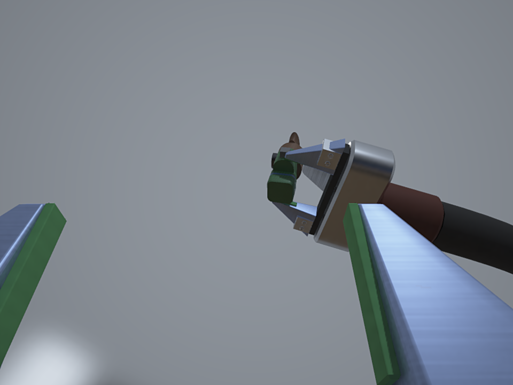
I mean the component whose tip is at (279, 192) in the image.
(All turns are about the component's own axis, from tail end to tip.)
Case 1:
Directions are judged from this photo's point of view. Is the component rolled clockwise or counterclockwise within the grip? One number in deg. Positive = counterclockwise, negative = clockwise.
13.3

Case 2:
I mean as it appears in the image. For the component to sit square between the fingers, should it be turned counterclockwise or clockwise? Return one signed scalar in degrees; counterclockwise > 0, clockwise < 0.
-13.3

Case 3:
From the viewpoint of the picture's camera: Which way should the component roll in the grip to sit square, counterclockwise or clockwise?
clockwise
